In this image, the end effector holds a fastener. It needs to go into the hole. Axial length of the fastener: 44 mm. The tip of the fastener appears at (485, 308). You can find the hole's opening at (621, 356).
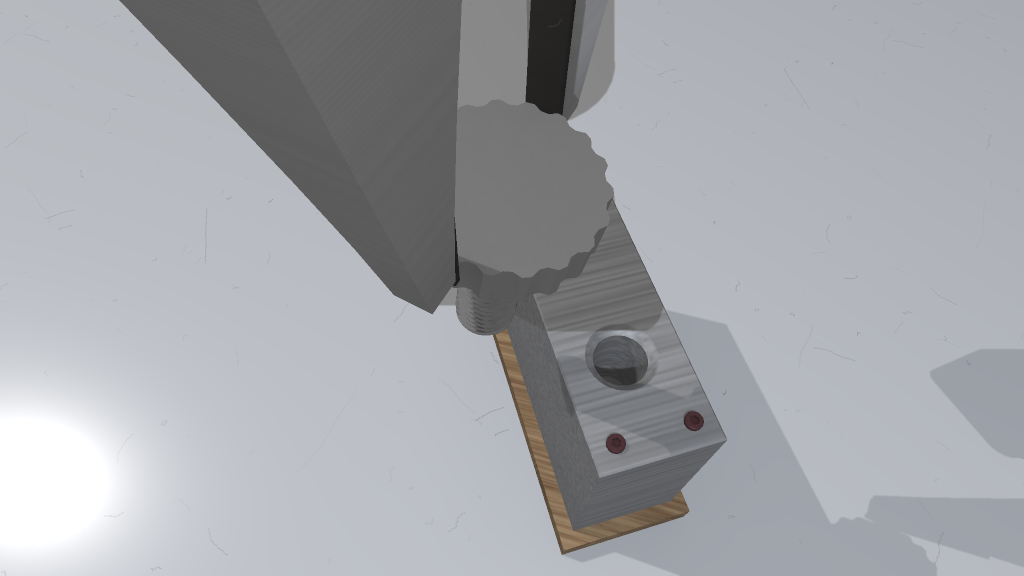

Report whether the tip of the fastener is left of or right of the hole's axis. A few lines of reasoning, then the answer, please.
Bottom at (485, 308), hole at (621, 356)
Gap along the axis ≈ 20.5 mm
Pushed straight in, it lands at (486, 354)
Its miss has a component of 134.0 px left
Scale that way ≈ 4.49 px/mm
Offset = 134.0 / 4.49 = 29.8 mm
=> Left
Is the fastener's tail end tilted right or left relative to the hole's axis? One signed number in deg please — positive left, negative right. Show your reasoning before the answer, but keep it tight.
Bottom at (485, 308)
30 mm back along its center line: (500, 233)
If it were straight, that would be at (482, 214)
The difference has a component of 21.5 px right
At about 6.34 px/mm, that's 21.5 / 6.34 = 3.4 mm
Its tail end leans asin(3.4 / 30) = 7° that way, so its bottom points left
=> -7
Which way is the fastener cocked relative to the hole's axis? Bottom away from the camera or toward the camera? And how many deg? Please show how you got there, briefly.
If it were straight, the fastener would be seen about 30° from end-on
It's seen about 24° from end-on
Its tail end leans 30 - 24 = 6° toward the camera, so its bottom points away from the camera
=> 6° away
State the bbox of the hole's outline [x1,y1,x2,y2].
[594, 331, 649, 381]
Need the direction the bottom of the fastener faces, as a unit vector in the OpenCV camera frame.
[-0.12, 0.42, 0.90]
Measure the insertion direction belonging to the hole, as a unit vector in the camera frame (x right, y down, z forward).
[-0.02, 0.52, 0.85]
